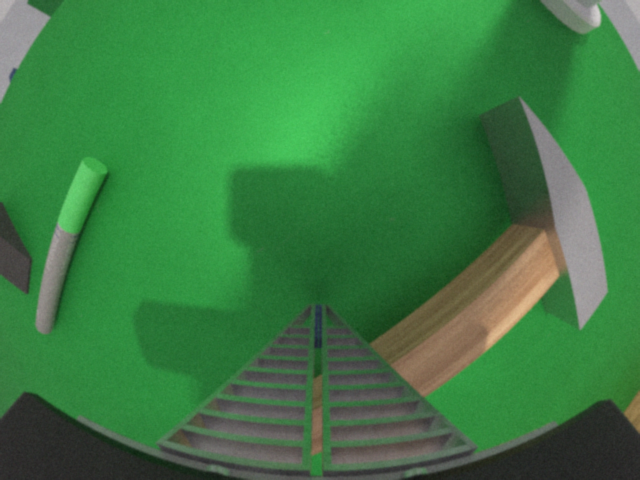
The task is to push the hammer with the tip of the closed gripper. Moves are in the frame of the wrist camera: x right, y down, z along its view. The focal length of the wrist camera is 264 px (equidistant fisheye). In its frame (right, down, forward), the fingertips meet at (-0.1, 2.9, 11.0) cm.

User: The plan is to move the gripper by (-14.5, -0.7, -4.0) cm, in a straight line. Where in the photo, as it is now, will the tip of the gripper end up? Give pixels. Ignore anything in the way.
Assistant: (25, 285)

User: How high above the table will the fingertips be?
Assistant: 4.5 cm

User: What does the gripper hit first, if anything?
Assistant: Nothing
